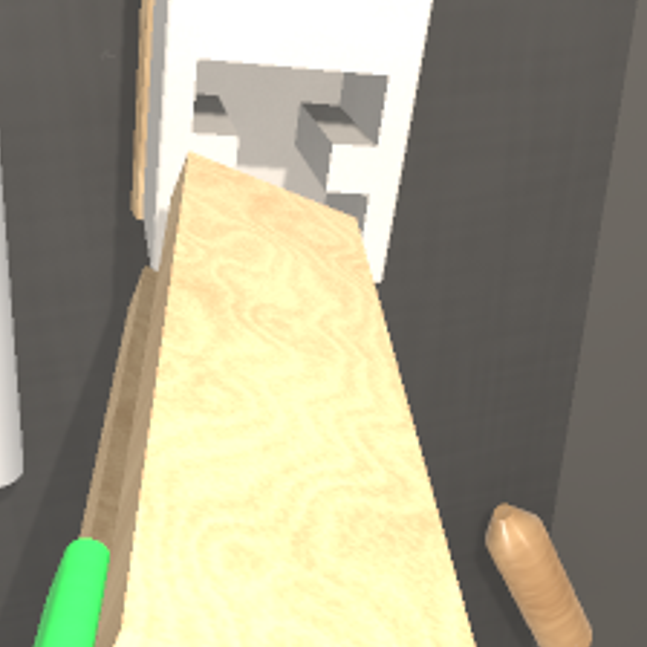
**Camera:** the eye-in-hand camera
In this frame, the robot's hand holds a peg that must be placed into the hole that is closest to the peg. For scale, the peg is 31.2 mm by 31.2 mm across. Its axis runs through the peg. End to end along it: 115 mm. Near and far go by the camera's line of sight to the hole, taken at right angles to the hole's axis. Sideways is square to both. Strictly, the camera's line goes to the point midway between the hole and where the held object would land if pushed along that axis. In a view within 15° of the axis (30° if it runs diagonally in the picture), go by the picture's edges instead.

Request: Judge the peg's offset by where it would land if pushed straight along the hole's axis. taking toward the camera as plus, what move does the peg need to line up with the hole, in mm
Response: +6.5 mm
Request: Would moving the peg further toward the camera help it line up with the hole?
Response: Yes
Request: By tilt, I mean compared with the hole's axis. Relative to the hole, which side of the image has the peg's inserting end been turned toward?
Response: Right
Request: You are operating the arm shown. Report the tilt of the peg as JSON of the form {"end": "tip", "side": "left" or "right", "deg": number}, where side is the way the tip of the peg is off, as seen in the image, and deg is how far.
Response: {"end": "tip", "side": "right", "deg": 7}
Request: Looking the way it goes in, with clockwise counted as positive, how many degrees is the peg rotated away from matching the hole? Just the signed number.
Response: +16
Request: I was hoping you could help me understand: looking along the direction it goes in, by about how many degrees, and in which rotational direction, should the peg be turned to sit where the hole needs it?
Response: 16° counterclockwise
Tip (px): (239, 263)
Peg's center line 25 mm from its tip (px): (240, 325)
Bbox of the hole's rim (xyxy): [184, 59, 385, 257]
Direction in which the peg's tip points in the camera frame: [-0.02, -0.53, 0.85]
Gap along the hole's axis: 18.5 mm
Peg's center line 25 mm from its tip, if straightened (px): (261, 322)
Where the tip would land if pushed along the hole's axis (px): (227, 228)
